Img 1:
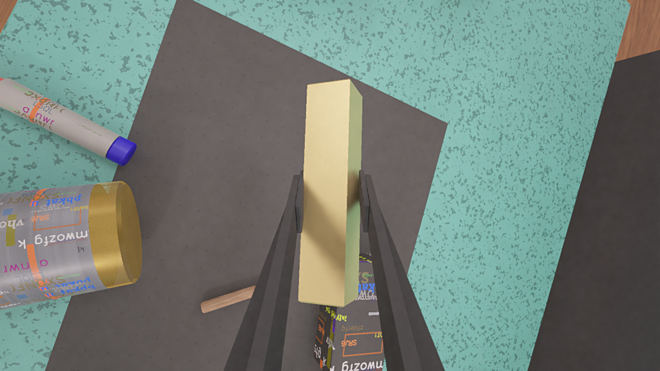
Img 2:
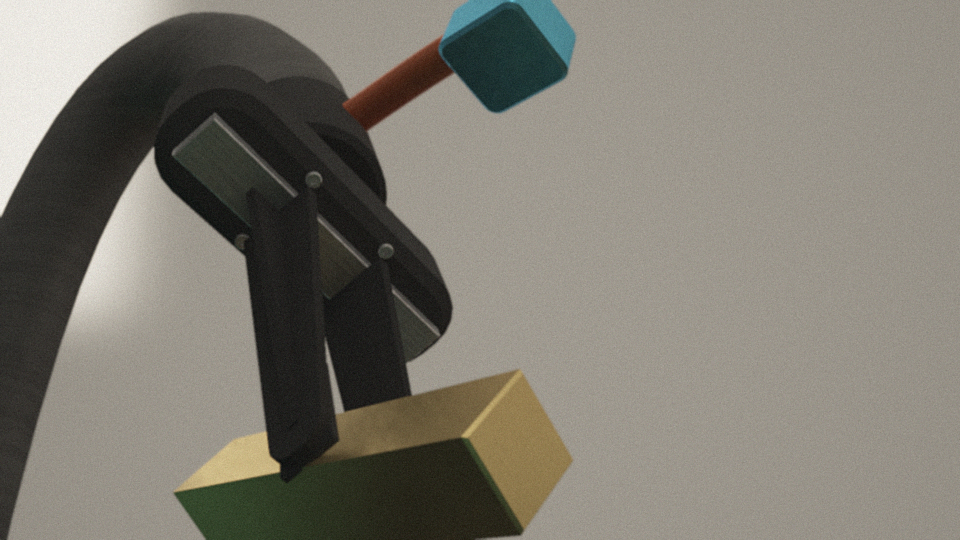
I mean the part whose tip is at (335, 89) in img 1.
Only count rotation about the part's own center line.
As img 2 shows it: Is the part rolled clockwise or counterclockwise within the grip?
clockwise

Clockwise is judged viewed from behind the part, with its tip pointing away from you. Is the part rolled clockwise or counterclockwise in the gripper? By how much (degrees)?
20 degrees counterclockwise

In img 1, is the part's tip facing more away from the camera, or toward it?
away
